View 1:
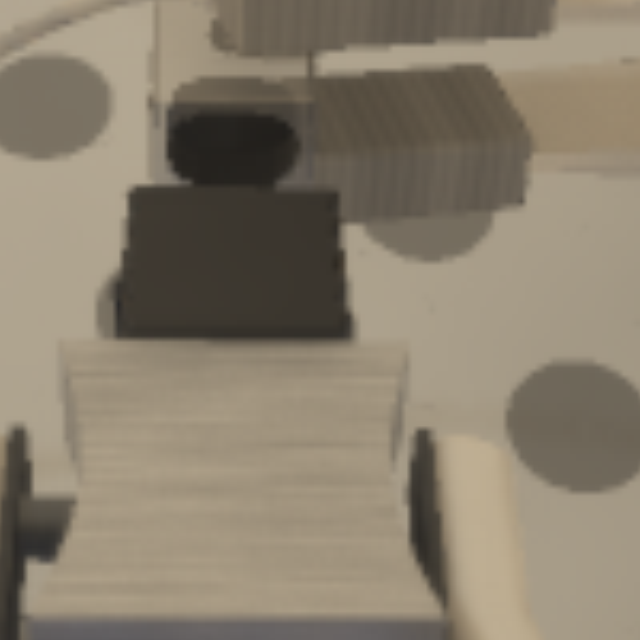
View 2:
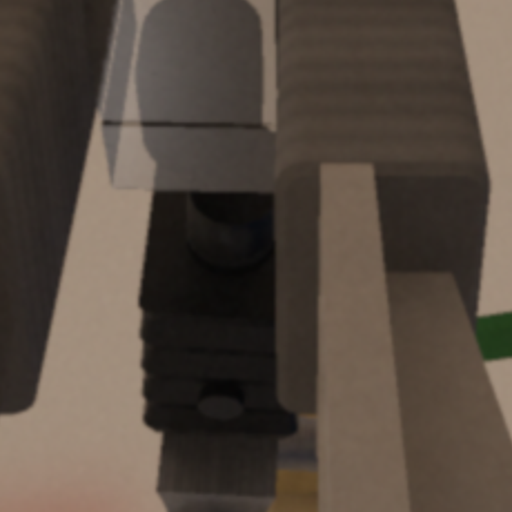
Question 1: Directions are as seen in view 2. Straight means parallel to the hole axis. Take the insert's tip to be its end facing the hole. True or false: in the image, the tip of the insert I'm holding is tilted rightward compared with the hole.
True

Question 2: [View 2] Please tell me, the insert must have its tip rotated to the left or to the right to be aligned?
To the left.

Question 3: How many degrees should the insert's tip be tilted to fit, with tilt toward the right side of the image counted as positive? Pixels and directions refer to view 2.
-4°

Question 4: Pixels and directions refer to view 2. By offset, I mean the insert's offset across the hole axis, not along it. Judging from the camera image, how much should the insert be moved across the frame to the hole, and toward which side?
2 mm toward the left

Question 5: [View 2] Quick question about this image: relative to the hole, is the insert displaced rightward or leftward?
It's displaced rightward.

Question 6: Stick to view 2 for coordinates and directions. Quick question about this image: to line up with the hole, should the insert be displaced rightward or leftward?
It should be displaced leftward.
